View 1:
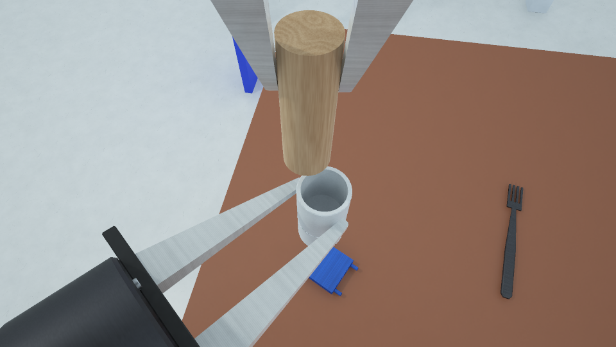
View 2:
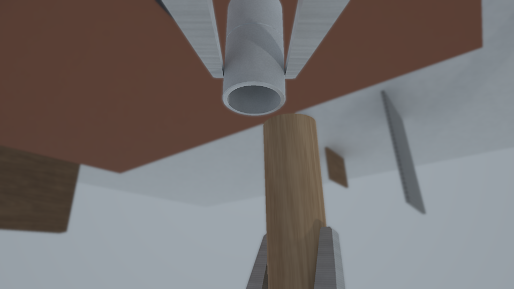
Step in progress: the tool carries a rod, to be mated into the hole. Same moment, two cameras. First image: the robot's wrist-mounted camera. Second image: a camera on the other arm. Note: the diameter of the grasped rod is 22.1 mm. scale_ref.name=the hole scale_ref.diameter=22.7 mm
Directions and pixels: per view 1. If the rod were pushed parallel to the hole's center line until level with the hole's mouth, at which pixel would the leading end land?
(306, 166)
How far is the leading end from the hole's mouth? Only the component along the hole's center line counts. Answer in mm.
10 mm
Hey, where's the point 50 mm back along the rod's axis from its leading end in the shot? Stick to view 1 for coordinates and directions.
(308, 74)
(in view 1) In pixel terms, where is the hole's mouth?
(324, 189)
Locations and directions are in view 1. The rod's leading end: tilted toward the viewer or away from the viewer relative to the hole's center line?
toward
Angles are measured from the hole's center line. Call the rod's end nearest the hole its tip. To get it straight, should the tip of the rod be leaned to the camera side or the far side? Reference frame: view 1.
Lean it 3° to the far side.
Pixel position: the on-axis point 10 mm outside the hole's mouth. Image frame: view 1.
(325, 179)
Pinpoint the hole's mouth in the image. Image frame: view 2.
(254, 100)
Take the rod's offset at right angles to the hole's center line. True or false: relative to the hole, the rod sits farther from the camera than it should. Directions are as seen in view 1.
True
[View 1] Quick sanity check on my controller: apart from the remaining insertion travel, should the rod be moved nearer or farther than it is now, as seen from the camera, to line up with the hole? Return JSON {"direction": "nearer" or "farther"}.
{"direction": "nearer"}
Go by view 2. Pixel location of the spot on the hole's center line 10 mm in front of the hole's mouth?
(253, 121)
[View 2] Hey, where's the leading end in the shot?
(289, 125)
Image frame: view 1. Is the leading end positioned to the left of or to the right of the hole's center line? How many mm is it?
left, 9 mm
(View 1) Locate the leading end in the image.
(306, 155)
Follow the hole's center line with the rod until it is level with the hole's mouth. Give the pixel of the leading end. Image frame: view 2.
(288, 104)
